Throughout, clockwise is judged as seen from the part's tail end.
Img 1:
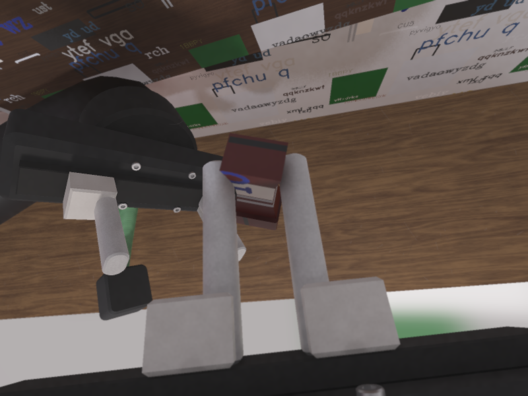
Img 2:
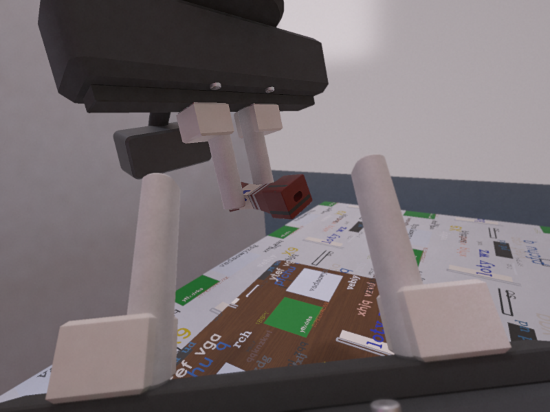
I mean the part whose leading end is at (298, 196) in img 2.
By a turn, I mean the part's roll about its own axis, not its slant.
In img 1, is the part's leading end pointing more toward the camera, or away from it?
away

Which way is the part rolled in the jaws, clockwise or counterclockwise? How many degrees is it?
clockwise, 17 deg

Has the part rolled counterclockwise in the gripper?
no
